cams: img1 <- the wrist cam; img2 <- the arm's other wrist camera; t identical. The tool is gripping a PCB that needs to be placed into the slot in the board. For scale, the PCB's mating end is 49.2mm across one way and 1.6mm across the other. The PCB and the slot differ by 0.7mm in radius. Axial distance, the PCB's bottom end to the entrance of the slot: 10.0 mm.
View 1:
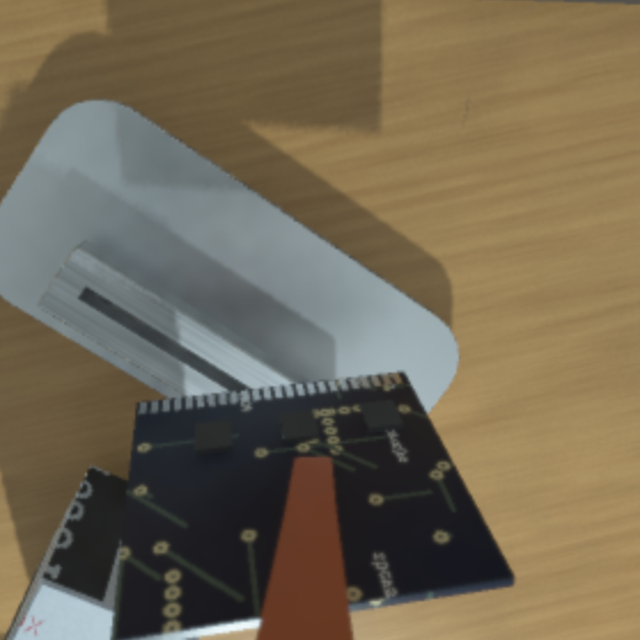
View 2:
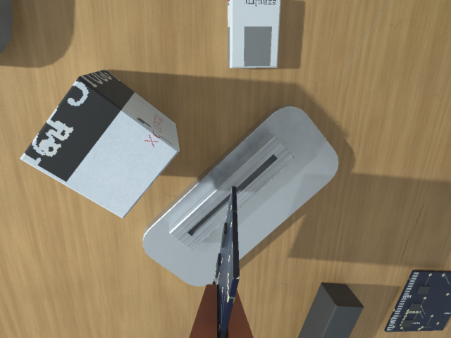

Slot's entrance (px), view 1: [194, 361]
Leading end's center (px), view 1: [273, 389]
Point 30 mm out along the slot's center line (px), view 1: [181, 430]
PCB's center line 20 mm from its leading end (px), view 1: [288, 460]
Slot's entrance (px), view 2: [231, 196]
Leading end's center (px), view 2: [223, 238]
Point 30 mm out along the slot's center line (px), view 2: [249, 235]
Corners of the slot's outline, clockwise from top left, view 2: [187, 232], [273, 154], [277, 158], [191, 236]
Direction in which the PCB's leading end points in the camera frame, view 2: [0.02, -0.39, 0.92]
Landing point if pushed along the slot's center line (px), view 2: [219, 225]
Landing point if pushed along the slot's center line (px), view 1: [271, 369]
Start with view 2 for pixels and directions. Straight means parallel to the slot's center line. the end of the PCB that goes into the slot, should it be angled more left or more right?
left
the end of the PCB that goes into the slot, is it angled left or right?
right
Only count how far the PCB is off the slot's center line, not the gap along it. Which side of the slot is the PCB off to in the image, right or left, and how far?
Left, 9.6 mm
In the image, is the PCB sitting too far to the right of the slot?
No
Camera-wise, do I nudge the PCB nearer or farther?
nearer
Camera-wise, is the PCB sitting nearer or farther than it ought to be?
farther
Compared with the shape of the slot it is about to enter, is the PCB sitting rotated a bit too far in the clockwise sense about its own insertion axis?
No
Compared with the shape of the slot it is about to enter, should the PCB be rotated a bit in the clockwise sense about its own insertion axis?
Yes
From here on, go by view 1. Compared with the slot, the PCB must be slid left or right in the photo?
Left
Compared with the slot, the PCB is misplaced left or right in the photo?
Right
